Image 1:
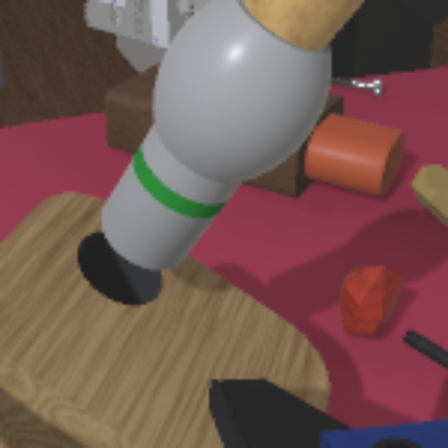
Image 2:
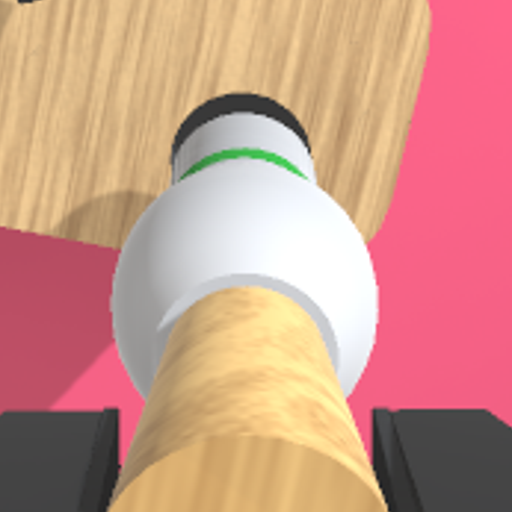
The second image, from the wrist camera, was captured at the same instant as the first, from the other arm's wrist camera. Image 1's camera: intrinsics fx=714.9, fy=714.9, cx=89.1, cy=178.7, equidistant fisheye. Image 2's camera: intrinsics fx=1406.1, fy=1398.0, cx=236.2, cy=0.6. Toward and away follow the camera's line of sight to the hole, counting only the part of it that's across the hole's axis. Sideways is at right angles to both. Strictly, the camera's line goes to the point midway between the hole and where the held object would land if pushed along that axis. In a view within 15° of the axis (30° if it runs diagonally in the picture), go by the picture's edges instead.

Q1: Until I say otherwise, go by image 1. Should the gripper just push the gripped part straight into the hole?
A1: Not yet. Shift the gripped part 1 mm further from the camera. Then guide it straight in.
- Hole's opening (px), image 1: (120, 267)
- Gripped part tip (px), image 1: (142, 234)
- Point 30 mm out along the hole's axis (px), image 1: (211, 132)
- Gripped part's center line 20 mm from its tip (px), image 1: (205, 140)
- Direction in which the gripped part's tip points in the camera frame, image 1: [-0.39, 0.69, 0.60]
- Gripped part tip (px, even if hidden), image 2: (243, 179)
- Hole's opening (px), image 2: (241, 160)
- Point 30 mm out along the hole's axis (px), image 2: (241, 267)
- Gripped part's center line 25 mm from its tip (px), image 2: (244, 276)
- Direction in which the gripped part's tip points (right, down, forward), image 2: [0.00, -0.21, 0.98]
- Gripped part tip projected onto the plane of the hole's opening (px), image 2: (242, 152)
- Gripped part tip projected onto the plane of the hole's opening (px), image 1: (118, 270)

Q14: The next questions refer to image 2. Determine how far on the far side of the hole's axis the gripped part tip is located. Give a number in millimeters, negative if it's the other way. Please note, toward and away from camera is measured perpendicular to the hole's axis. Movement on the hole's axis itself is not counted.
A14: -1

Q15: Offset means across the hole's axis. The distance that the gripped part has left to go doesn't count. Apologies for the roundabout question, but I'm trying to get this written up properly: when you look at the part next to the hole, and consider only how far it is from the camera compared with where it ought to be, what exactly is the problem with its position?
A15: It's too close to the camera
